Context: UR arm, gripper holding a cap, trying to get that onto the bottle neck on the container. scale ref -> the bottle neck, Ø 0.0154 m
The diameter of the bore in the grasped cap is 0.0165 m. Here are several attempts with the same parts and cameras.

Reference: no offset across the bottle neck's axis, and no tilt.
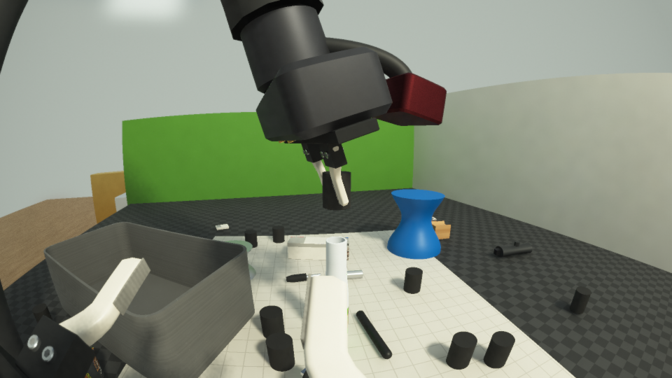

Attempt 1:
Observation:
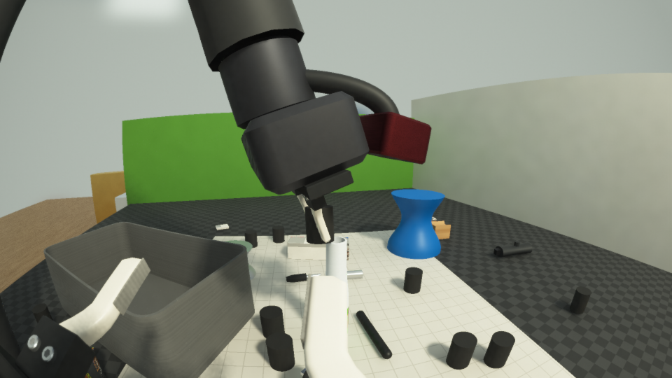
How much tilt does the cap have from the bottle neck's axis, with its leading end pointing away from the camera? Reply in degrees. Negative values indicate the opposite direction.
-7
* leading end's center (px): (320, 240)
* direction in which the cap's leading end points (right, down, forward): [0.03, 1.00, 0.05]

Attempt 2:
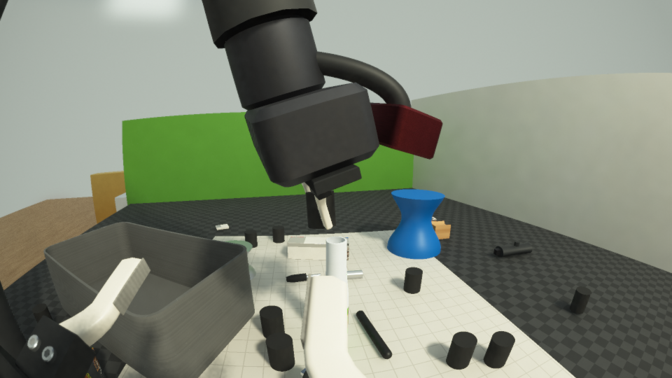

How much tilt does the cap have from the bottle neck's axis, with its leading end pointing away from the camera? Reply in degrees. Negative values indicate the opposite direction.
-7
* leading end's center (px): (322, 226)
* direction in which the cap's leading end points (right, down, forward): [0.06, 1.00, 0.05]

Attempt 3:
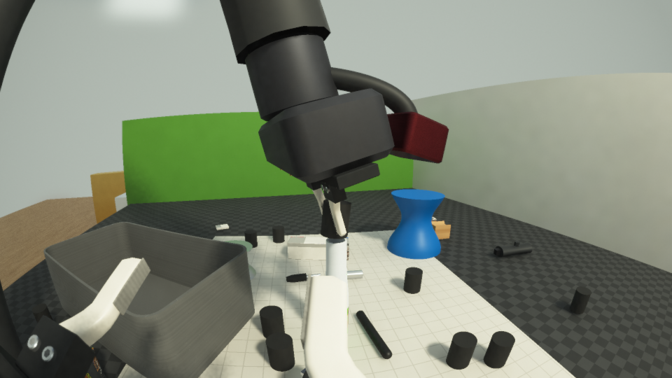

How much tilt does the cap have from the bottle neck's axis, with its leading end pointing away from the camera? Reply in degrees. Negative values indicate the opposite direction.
-3
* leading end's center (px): (333, 234)
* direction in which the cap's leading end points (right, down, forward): [-0.10, 0.99, 0.12]

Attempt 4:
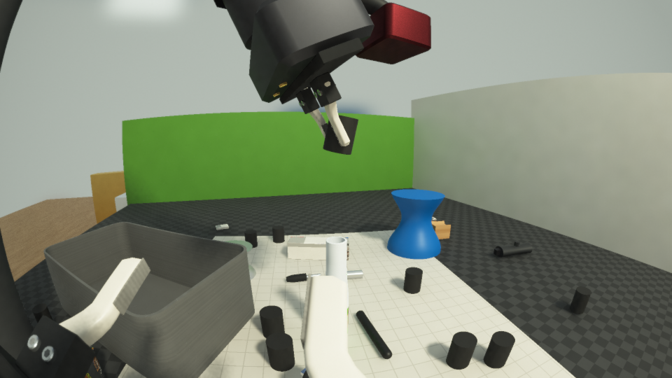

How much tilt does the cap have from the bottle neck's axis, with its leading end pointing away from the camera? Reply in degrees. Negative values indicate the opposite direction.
4
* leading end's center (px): (336, 151)
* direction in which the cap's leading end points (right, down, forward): [-0.20, 0.95, 0.24]

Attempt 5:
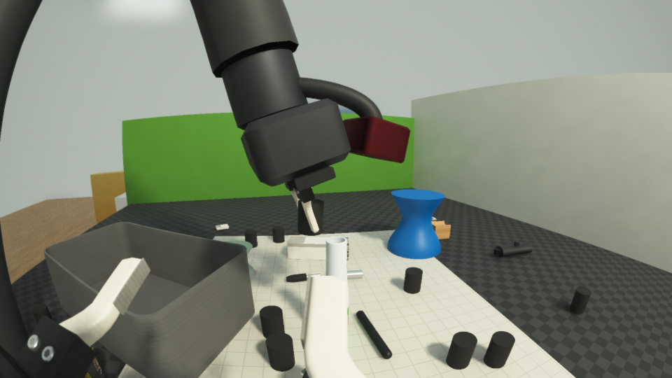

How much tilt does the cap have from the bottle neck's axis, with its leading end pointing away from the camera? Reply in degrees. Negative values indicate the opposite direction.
-1
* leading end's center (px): (310, 231)
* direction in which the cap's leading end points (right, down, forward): [-0.05, 0.99, 0.16]

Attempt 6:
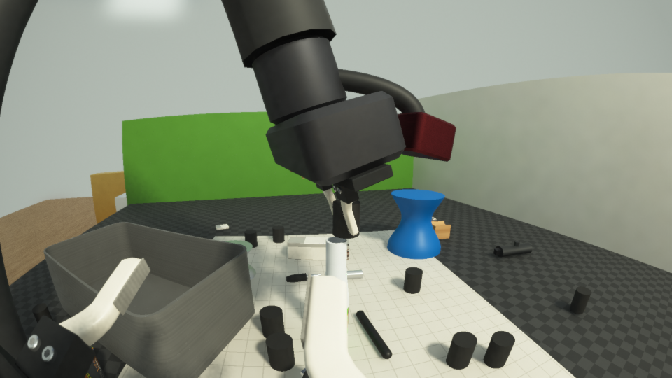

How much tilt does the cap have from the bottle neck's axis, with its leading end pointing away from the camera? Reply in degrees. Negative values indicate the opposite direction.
0
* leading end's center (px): (346, 234)
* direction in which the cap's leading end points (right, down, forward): [-0.01, 0.99, 0.17]

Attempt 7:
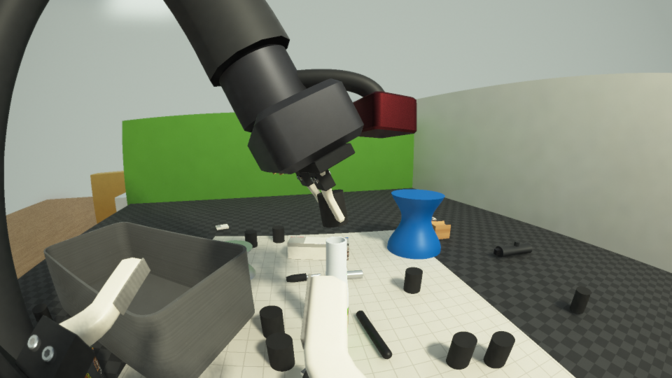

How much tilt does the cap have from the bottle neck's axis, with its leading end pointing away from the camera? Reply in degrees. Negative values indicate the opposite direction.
-2
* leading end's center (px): (335, 223)
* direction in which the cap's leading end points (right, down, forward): [0.17, 0.98, 0.14]
